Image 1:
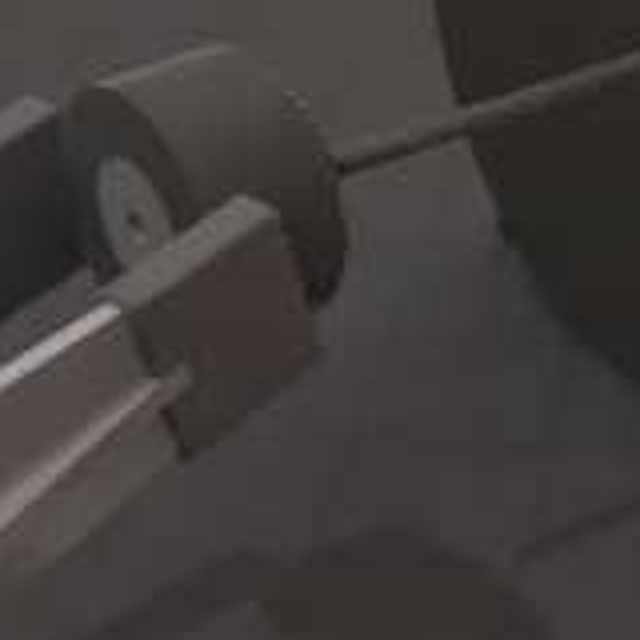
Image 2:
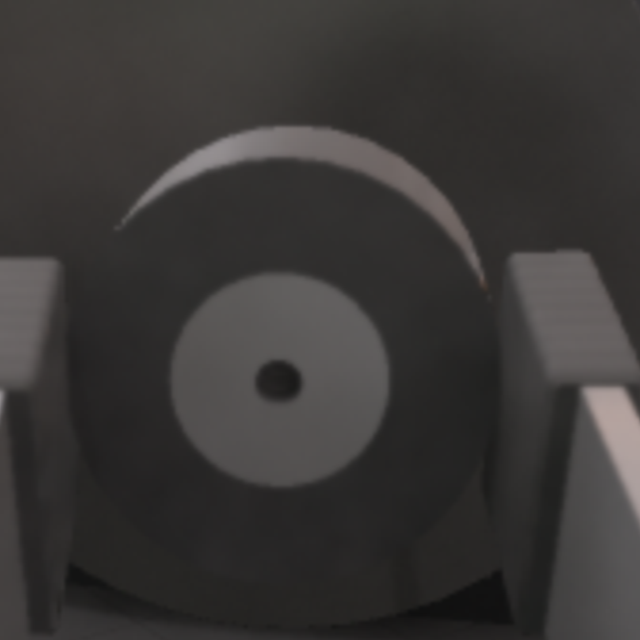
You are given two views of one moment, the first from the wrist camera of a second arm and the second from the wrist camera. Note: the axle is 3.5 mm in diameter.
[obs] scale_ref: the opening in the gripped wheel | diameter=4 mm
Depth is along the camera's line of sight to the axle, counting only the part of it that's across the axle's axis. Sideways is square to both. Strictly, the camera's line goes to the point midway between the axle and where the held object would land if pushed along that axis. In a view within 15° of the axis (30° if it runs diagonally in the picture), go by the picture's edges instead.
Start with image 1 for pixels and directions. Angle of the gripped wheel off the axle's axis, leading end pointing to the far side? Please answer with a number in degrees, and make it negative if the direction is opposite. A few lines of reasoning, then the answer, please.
If it were straight, the gripped wheel would be seen about 67° from end-on
It's seen about 62° from end-on
Its rear end leans 67 - 62 = 5° to the near side, so its leading end points to the far side
Answer: 5

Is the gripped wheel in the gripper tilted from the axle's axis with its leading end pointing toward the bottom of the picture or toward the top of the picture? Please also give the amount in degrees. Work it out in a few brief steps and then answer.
Leading end at (265, 179)
10 mm back along its center line: (199, 204)
If it were straight, that would be at (195, 202)
The difference has a component of 3.1 px toward the bottom of the picture
At about 8.0 px/mm, that's 3.1 / 8.0 = 0.4 mm
Its rear end leans asin(0.4 / 10) = 2° that way, so its leading end points toward the top of the picture
Answer: Up, 2 degrees

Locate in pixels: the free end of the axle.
(332, 165)

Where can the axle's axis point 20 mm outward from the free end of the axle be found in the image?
(193, 211)

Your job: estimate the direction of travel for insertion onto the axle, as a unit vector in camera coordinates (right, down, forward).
[0.81, -0.30, 0.50]

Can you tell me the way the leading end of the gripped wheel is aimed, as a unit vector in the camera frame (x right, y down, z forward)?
[0.75, -0.33, 0.57]

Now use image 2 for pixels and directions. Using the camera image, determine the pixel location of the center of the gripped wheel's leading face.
(290, 325)

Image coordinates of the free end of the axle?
(309, 310)

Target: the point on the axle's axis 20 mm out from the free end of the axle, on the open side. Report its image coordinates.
(277, 367)

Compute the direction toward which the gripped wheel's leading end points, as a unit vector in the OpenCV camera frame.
[0.12, -0.41, 0.90]

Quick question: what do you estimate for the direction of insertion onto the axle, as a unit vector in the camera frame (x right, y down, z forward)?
[0.22, -0.42, 0.88]

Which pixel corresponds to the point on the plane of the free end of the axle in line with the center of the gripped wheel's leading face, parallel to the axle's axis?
(304, 301)

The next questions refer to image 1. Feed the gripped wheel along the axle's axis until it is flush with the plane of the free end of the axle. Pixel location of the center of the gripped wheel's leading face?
(330, 158)
